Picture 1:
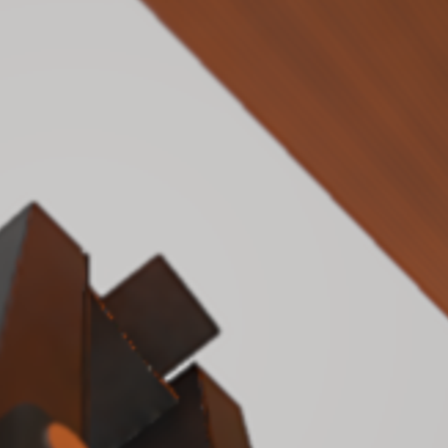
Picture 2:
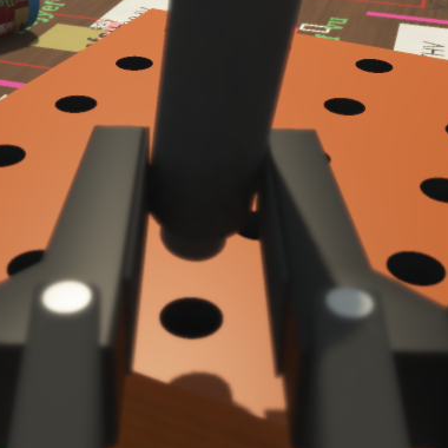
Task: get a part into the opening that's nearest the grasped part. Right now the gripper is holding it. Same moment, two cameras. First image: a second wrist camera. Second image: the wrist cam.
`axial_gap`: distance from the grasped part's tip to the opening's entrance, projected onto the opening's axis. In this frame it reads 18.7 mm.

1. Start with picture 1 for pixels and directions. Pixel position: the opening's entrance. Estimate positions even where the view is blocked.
(329, 169)
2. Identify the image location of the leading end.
(191, 291)
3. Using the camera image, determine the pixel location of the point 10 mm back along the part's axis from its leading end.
(116, 349)
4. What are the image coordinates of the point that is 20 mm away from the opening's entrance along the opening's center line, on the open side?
(179, 288)
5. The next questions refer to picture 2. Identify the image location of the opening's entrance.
(191, 317)
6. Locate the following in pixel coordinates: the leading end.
(192, 237)
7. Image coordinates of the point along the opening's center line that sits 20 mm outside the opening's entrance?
(193, 222)
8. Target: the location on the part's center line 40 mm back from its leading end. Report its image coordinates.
(229, 29)
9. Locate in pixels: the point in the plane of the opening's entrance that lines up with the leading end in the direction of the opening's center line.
(190, 326)
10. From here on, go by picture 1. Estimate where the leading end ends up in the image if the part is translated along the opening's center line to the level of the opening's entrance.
(334, 178)
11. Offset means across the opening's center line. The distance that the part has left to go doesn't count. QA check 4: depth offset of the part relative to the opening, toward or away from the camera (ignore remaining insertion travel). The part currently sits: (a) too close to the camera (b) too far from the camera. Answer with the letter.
a
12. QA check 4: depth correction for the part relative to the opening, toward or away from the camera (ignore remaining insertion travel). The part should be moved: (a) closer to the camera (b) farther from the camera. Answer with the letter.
b
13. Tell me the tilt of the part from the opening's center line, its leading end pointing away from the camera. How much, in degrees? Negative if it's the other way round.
14
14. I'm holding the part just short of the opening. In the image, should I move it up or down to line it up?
up
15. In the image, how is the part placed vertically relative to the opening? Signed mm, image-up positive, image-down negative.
-1.0 mm
